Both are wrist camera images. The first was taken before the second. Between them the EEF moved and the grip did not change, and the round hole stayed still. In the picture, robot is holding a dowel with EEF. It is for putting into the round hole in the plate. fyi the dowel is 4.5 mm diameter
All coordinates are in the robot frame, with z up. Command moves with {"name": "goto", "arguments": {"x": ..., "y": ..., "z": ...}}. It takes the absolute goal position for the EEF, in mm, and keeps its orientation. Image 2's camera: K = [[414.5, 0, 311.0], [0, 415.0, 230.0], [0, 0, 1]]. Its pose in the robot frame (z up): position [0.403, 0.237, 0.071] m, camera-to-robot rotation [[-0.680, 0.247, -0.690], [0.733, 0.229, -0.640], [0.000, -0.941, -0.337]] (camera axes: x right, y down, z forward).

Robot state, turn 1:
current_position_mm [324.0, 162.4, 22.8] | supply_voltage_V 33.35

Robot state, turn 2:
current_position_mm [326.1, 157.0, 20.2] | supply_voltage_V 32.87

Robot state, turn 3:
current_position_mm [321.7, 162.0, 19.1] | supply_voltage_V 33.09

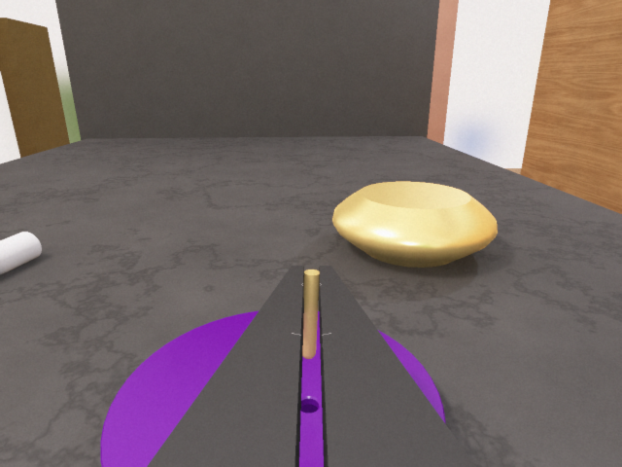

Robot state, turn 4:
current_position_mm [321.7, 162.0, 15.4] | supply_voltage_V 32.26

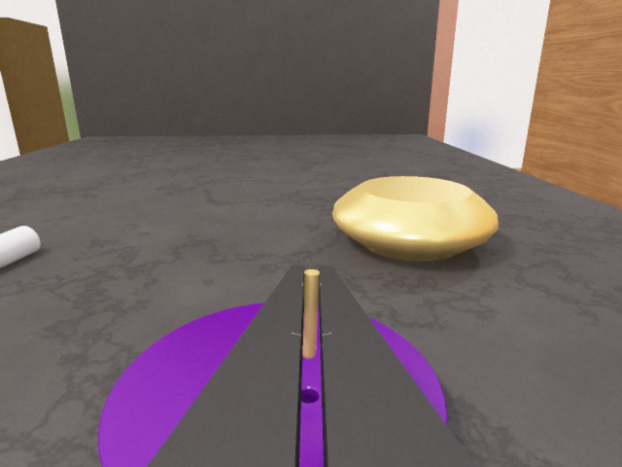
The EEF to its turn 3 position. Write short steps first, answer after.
Now at [321.7, 162.0, 15.4]
Move by [0.0, 0.0, 3.7]
x: 321.7 + 0.0 = 321.7
y: 162.0 + 0.0 = 162.0
z: 15.4 + 3.7 = 19.1
=> {"name": "goto", "arguments": {"x": 321.7, "y": 162.0, "z": 19.1}}
